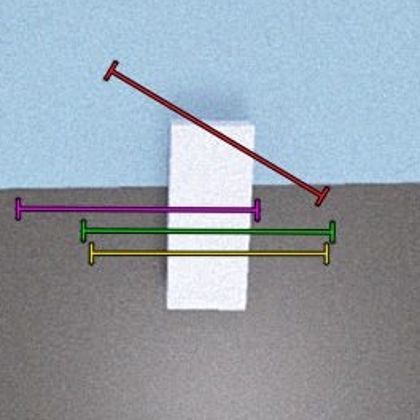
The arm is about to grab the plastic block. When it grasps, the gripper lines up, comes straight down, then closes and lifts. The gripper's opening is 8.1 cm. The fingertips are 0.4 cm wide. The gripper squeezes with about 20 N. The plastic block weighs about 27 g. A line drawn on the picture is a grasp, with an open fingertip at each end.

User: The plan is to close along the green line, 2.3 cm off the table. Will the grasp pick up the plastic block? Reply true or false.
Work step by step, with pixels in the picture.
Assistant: Open fingertips: (83, 230) and (332, 232)
Way in: clear.
Between the pads: nothing. They close 0.4 cm short of it.
Answer: false
